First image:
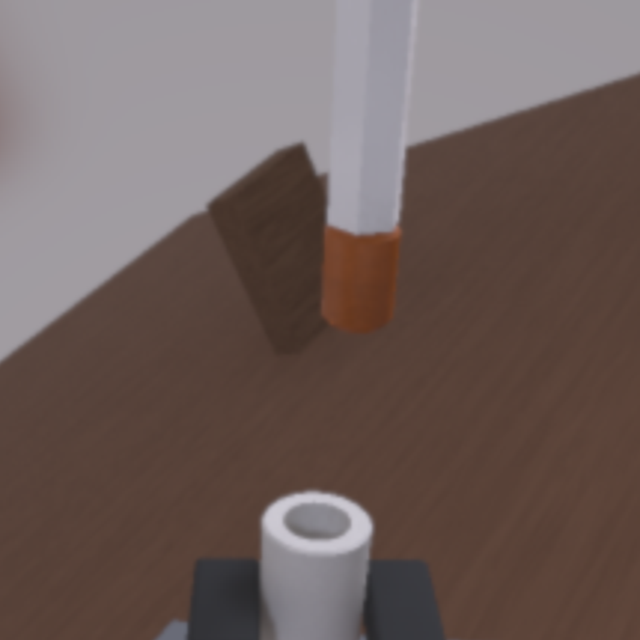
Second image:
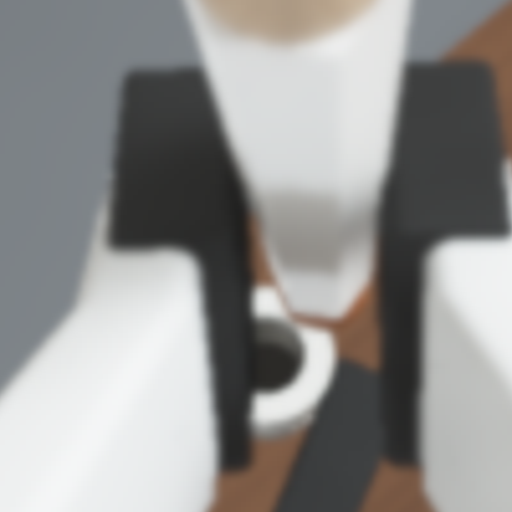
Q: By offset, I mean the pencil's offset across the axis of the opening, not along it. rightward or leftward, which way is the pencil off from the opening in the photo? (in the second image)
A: rightward
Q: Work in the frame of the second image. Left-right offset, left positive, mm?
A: -5.6 mm
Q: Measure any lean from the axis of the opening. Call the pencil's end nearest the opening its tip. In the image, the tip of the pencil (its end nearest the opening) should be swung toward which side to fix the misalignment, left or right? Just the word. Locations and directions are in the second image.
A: left
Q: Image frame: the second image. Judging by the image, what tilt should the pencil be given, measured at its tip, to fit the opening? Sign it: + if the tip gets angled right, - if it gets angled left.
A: -2°
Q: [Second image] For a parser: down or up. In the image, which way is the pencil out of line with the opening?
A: up
